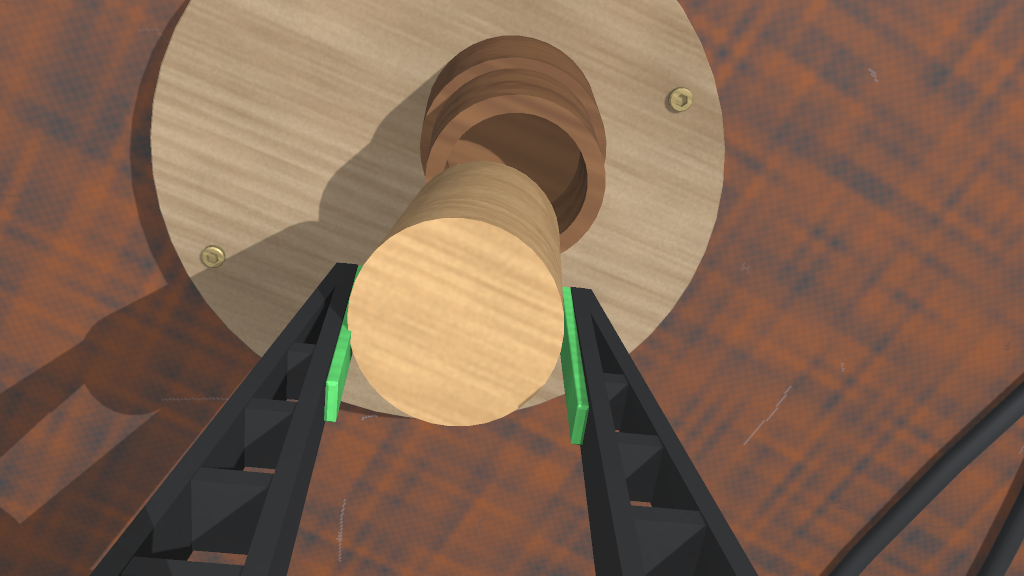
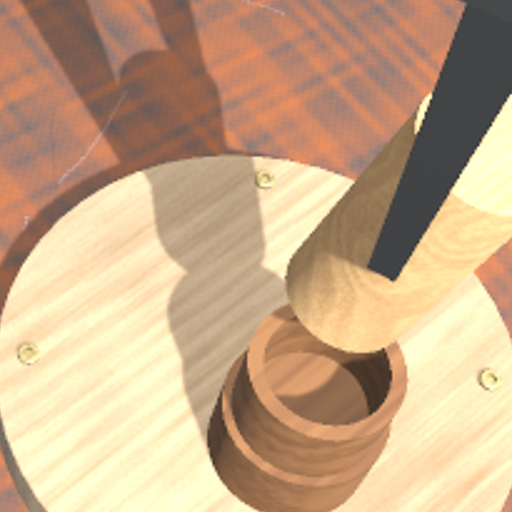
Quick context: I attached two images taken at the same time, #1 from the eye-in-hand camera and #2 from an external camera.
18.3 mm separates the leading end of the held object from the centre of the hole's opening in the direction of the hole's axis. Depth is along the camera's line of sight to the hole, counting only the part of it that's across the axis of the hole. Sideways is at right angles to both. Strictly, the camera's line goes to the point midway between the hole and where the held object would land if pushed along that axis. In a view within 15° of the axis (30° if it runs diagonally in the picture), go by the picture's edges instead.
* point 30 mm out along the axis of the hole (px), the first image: (520, 251)
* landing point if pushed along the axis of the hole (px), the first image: (482, 198)
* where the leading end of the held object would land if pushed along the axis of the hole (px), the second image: (324, 339)
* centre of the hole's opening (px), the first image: (515, 183)

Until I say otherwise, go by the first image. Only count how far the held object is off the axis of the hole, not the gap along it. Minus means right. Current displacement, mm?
5.8 mm

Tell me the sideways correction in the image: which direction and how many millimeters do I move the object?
Right, 5.8 mm
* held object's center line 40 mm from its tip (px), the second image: (459, 178)
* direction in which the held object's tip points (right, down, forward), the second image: [-0.22, 0.42, 0.88]

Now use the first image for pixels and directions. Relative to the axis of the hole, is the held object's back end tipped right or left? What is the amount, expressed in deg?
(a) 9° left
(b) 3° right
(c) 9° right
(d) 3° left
d

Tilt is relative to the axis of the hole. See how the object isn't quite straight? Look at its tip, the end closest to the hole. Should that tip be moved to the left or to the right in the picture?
Left

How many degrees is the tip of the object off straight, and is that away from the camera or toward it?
11°, away from the camera

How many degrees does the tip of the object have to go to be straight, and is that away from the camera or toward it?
11°, toward the camera
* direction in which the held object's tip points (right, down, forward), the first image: [0.03, -0.25, 0.97]
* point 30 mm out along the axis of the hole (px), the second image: (368, 290)
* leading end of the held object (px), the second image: (347, 293)
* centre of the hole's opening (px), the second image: (327, 367)
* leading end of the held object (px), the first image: (481, 238)

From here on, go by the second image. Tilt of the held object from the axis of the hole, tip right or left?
left

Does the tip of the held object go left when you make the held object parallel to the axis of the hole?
no
